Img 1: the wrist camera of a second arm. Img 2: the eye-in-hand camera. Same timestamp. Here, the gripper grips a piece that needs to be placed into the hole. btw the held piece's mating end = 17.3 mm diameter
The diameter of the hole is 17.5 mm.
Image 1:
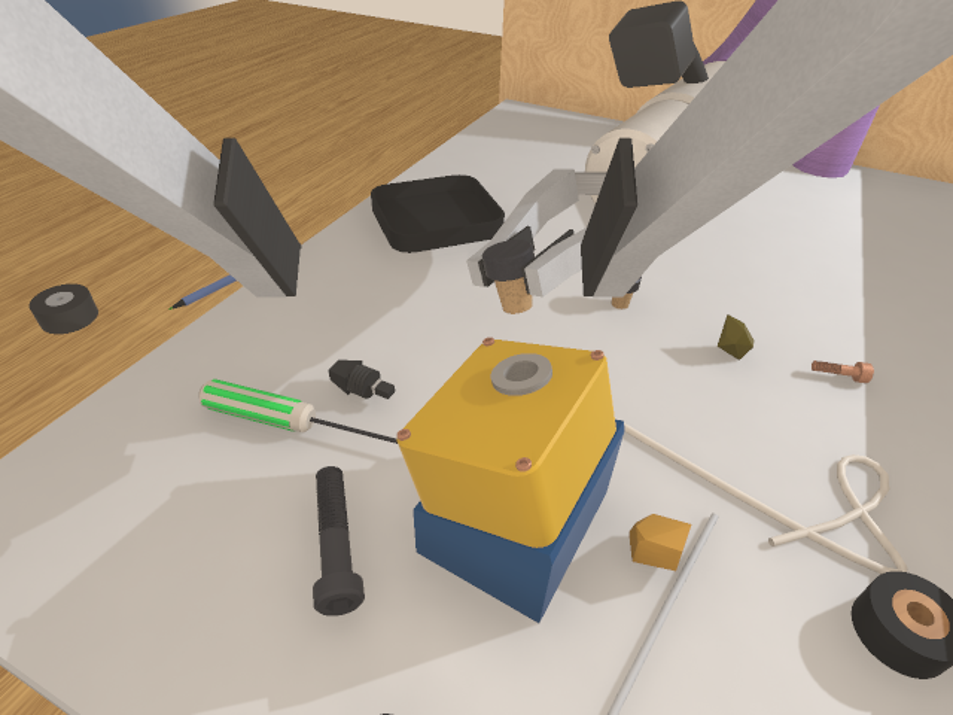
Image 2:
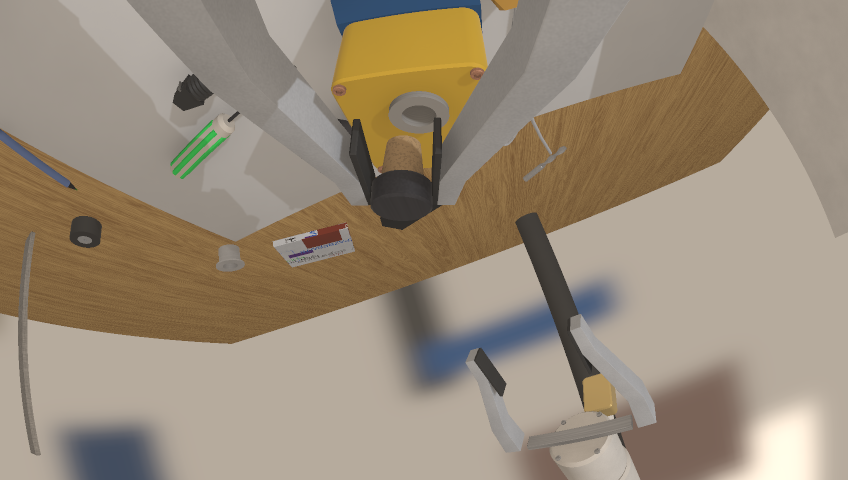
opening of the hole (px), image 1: [520, 370]
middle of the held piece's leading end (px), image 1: [517, 306]
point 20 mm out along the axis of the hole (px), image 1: [512, 336]
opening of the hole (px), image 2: [418, 116]
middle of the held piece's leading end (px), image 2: [403, 145]
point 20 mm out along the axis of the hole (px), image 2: [418, 149]
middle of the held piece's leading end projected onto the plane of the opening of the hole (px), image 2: [405, 97]
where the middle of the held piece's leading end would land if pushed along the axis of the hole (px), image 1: [527, 352]

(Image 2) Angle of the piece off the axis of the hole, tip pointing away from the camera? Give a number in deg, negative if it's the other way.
3

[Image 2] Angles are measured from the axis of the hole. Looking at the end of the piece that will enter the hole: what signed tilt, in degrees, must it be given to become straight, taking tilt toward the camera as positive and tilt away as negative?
3°

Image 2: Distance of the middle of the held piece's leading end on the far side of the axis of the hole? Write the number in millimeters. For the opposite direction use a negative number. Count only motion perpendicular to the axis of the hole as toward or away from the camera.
-14.2

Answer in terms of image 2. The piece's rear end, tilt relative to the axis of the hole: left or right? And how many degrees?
0°
